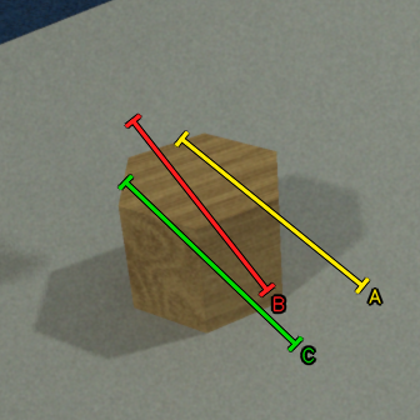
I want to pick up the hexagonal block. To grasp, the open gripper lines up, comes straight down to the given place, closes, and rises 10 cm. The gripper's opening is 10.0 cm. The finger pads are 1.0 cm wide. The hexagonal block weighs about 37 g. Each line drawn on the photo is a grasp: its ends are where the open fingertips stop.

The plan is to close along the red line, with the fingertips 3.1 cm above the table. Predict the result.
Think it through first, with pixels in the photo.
Open fingertips: (133, 120) and (267, 290)
Way in: clear.
The fingers overlap it by 0.6 cm from their tips.
Width at the pads: 4.4 cm
Once gripped, the pads press on it head-on.
Weight: about 37 g
Center of mass: (205, 229), 0.3 cm horizontally from the middle of where it's gripped
The pads can hold that.
Answer: It's held firmly, and lifts cleanly.
